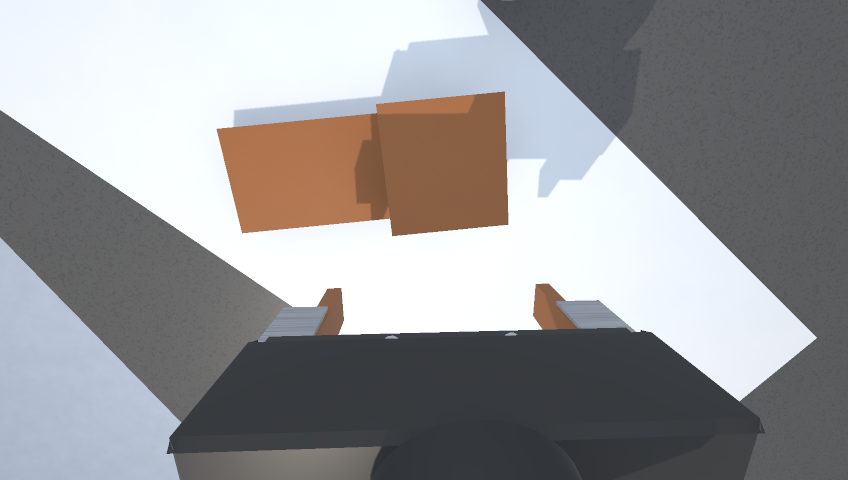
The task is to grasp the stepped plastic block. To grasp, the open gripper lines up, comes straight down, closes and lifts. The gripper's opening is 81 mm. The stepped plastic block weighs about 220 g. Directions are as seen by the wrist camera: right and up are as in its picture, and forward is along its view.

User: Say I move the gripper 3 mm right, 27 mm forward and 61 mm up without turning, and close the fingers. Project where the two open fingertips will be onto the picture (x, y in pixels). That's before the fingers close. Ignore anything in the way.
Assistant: [361, 171] and [521, 169]

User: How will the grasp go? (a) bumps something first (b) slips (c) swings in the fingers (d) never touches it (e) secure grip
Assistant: e

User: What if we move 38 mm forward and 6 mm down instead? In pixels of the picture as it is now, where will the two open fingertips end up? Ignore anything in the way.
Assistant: [359, 301] and [511, 297]

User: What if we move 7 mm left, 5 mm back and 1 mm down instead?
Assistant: [323, 308] and [521, 303]

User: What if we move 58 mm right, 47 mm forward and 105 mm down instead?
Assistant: [467, 476] and [610, 471]
